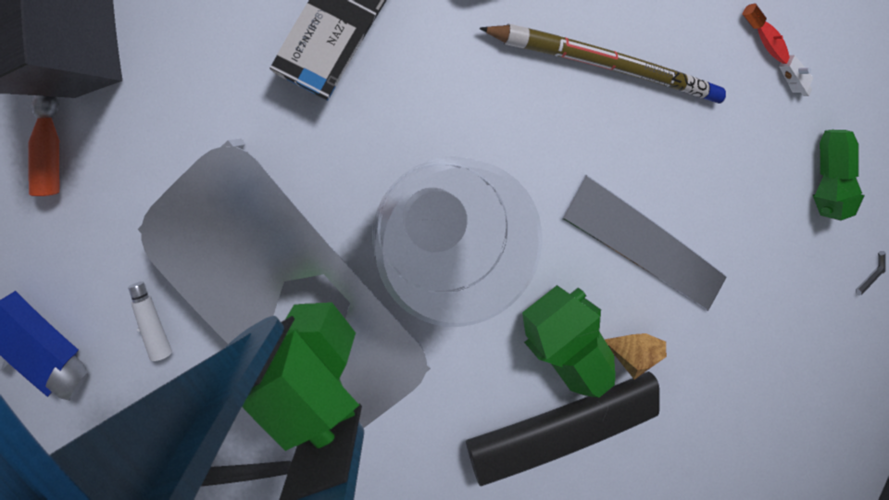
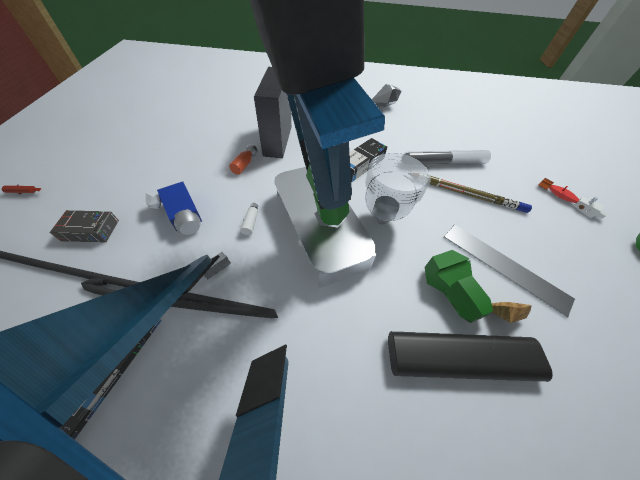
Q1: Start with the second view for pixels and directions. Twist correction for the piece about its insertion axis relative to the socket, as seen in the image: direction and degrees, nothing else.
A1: counterclockwise 4°

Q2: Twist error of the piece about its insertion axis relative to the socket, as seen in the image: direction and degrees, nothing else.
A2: clockwise 4°

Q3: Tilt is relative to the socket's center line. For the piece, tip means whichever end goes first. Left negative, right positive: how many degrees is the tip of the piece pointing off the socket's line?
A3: 11°

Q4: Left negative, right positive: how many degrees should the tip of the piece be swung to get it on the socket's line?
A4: -11°

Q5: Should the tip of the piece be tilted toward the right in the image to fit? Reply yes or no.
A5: no

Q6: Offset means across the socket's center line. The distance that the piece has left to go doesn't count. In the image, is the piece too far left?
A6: No

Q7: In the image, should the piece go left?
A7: Yes

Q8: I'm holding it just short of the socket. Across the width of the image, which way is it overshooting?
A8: To the right.

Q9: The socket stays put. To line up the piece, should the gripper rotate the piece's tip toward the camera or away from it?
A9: Rotate the tip 3° toward the camera.

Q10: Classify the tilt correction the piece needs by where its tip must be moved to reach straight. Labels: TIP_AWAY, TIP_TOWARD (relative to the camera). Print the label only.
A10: TIP_TOWARD

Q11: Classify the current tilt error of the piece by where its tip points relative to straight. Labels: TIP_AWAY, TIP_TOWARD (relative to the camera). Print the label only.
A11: TIP_AWAY

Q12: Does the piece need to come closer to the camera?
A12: No.

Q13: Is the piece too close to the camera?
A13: Yes.

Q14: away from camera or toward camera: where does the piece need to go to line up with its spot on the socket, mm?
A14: away from camera, 4.5 mm
